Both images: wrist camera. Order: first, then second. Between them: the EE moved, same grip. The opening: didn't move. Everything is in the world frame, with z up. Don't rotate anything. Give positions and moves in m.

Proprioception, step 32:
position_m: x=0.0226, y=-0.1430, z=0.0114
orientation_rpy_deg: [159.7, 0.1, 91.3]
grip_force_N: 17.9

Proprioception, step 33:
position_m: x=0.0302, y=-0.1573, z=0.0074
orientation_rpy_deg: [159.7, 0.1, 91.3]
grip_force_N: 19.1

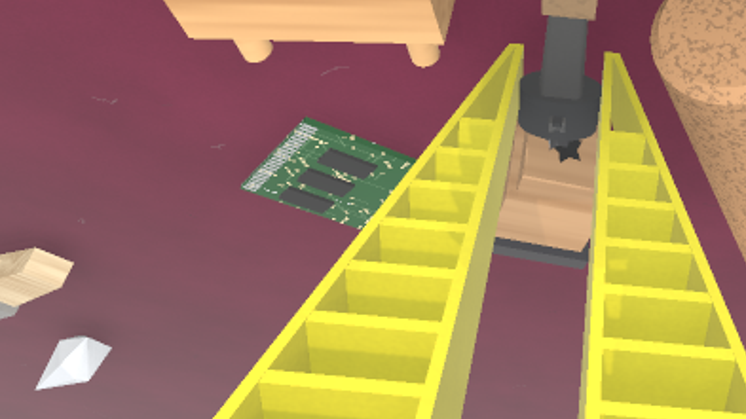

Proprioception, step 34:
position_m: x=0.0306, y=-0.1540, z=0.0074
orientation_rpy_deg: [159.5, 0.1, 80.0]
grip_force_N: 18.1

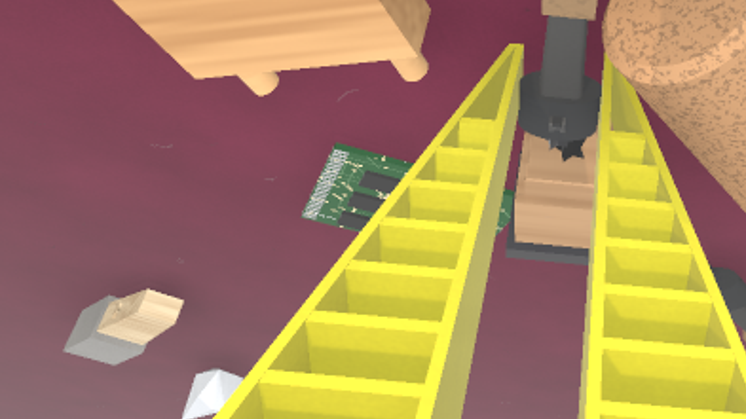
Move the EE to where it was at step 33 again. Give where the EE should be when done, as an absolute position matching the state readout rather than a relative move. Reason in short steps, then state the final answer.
Now at x=0.0306, y=-0.1540, z=0.0074
Move by x=-0.0004, y=-0.0033, z=0.0000
x: 0.0306 - 0.0004 = 0.0302
y: -0.1540 - 0.0033 = -0.1573
z: 0.0074 + 0.0000 = 0.0074
So: x=0.0302, y=-0.1573, z=0.0074
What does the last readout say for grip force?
18.1 N
